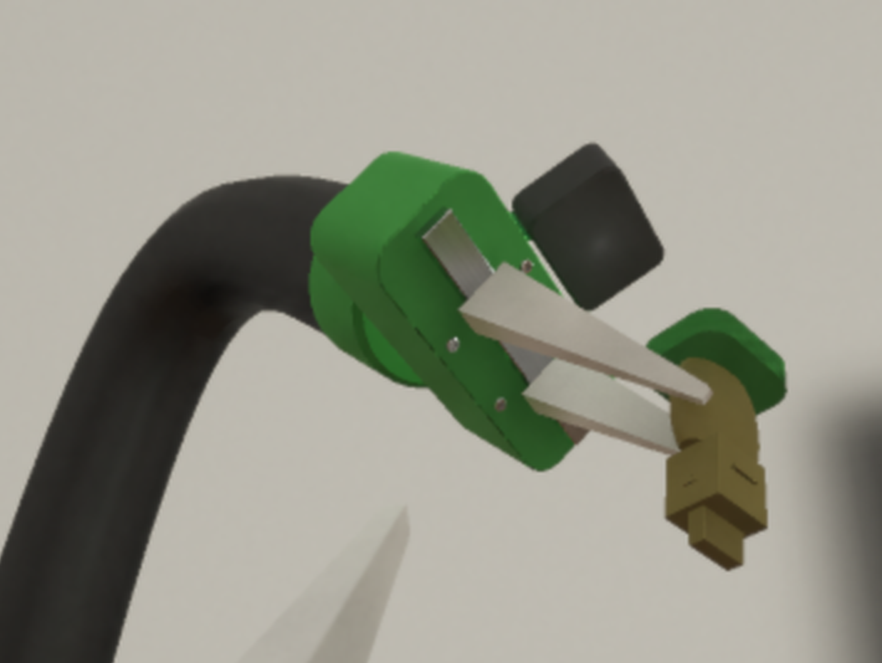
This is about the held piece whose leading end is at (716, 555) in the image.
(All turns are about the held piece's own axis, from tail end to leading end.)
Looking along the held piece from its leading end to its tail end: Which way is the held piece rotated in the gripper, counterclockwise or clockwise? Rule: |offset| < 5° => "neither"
counterclockwise
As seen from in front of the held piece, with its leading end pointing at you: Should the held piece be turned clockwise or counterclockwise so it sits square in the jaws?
clockwise
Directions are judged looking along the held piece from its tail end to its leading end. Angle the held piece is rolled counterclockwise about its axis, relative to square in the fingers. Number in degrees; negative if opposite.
-19
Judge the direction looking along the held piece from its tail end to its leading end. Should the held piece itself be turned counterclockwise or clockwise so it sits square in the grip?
counterclockwise
